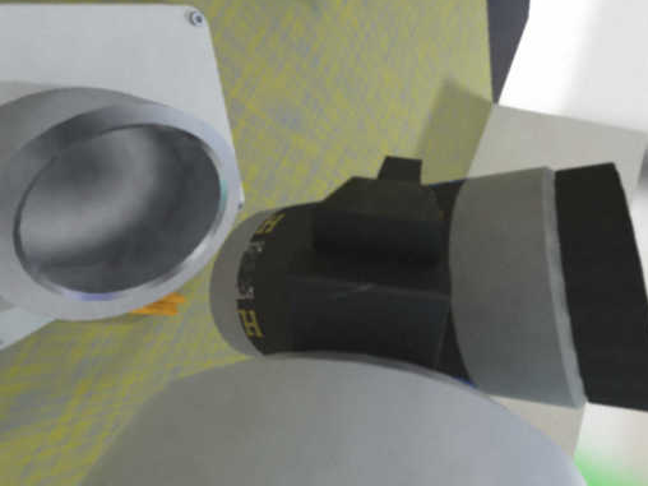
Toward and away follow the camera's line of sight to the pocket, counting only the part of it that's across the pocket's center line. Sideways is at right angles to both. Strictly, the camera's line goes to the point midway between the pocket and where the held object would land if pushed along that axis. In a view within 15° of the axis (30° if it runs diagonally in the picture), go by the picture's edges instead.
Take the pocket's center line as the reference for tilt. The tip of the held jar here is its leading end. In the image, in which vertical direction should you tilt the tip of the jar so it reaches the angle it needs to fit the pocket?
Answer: Up
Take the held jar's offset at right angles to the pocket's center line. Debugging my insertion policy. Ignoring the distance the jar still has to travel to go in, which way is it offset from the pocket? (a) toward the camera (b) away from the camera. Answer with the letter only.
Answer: b
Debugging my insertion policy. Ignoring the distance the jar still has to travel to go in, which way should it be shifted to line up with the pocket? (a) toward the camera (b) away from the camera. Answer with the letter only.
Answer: a
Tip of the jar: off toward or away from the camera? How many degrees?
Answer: Away, 19°
